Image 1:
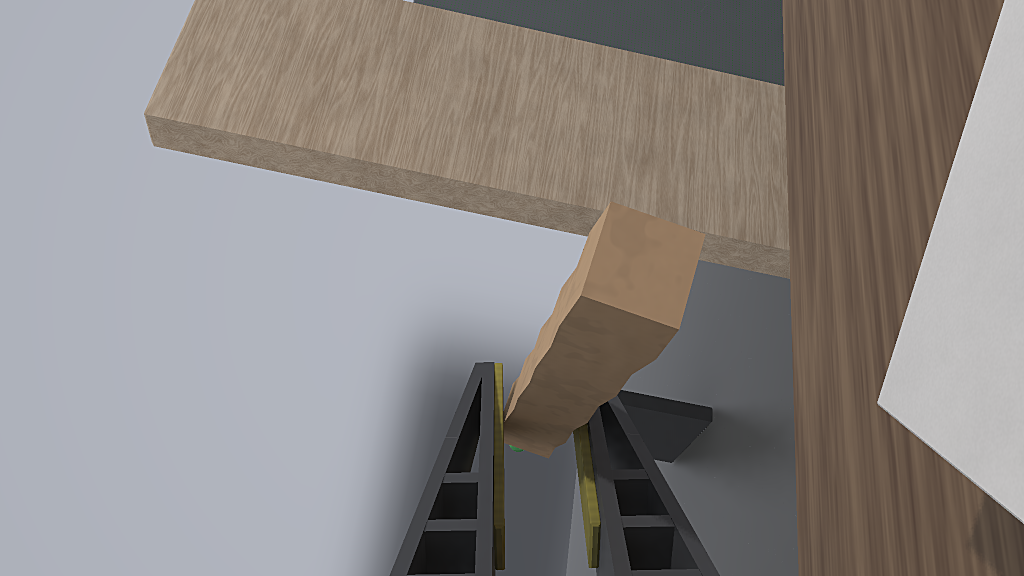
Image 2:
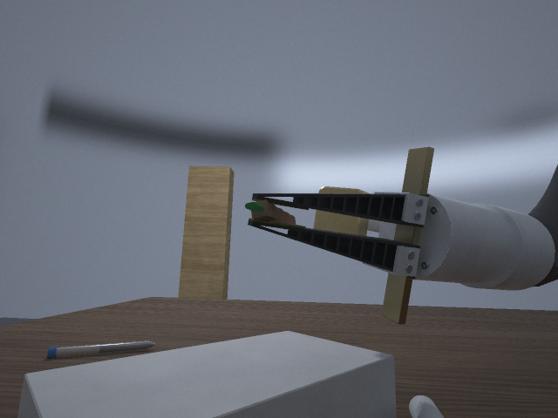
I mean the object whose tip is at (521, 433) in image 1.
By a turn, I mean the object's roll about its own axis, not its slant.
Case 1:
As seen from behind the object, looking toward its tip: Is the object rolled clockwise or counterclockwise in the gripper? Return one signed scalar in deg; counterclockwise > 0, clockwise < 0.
-19
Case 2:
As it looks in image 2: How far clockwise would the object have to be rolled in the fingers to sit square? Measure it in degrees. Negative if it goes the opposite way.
19
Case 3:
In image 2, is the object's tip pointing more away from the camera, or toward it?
toward
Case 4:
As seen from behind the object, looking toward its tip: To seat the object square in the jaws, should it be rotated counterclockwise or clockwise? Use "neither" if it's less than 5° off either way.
counterclockwise
